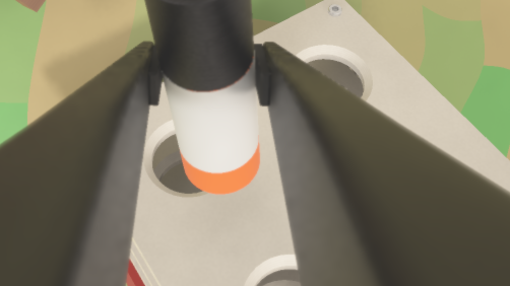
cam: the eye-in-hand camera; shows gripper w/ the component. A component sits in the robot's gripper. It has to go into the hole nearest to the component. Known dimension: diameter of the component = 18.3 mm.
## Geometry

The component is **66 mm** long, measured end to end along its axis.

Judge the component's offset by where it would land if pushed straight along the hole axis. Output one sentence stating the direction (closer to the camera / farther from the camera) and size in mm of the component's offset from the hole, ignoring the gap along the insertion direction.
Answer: The component is 10 mm closer to the camera.
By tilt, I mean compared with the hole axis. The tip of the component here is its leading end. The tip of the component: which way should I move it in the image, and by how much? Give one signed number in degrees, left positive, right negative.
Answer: 4°
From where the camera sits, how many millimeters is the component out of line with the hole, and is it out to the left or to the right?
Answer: 8 mm, to the right
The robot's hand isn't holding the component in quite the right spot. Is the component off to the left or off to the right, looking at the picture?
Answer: It's off to the right.
